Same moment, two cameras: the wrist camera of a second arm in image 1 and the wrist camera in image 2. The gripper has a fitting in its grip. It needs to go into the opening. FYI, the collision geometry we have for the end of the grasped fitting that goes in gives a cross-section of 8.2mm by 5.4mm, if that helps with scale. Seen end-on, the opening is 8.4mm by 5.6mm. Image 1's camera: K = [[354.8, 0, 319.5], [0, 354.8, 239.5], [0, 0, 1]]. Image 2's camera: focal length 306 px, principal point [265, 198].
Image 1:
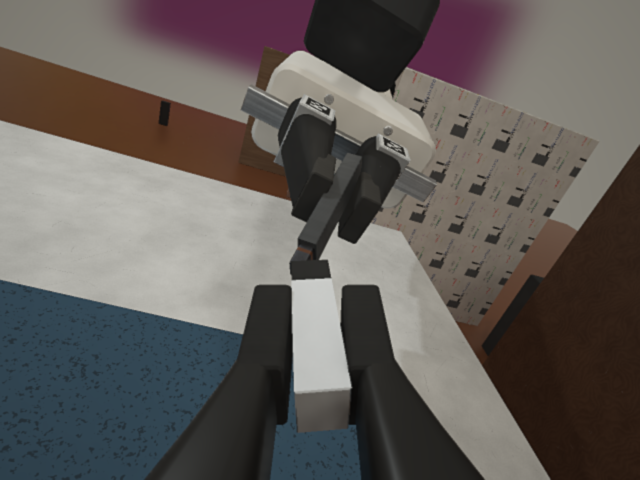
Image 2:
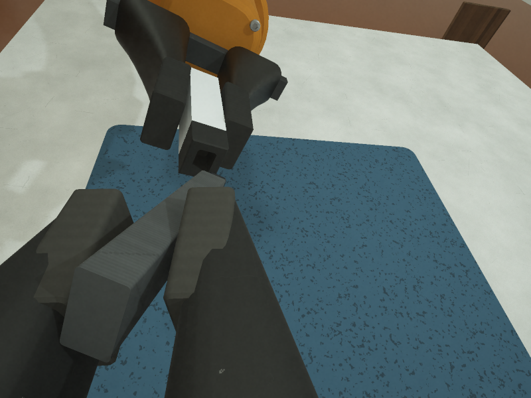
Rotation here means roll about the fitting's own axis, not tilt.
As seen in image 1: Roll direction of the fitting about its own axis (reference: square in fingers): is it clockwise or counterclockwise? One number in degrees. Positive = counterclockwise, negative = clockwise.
23

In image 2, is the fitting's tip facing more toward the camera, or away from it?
Away

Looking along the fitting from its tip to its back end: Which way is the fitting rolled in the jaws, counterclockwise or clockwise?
Counterclockwise

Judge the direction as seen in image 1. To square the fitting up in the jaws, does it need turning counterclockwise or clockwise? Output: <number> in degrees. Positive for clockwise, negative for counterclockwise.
23
